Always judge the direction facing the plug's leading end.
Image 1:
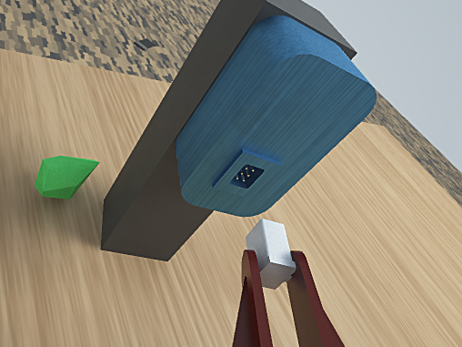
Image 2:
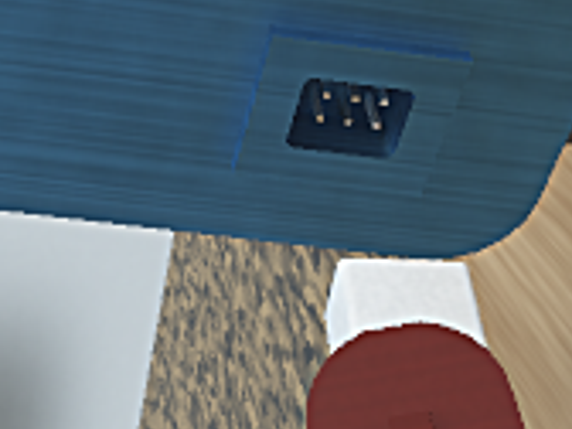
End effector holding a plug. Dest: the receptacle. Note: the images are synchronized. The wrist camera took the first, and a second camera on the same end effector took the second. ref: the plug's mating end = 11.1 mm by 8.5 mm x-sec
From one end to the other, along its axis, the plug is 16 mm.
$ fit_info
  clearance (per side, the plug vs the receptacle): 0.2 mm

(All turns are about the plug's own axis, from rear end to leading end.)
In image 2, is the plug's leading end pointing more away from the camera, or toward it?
away

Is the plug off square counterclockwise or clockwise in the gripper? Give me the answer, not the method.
counterclockwise
